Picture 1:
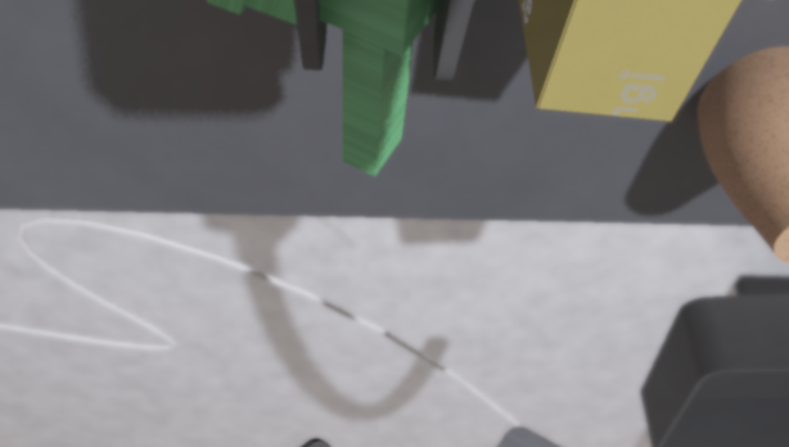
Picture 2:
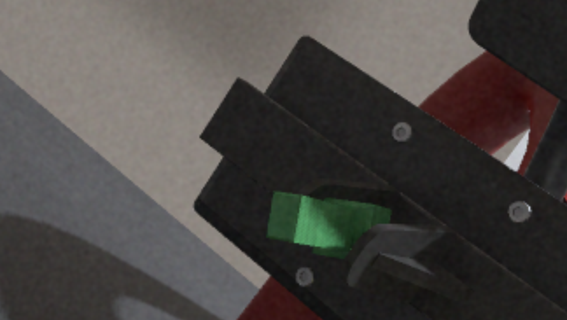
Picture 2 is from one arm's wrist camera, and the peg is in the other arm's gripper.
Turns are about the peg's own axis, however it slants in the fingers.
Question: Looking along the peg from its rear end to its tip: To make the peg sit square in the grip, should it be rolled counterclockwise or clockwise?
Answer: Counterclockwise

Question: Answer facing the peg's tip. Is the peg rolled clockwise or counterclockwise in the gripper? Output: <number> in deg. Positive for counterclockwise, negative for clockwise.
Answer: 26.3

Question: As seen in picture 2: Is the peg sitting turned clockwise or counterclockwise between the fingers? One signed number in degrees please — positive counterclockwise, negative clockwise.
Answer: 26.3
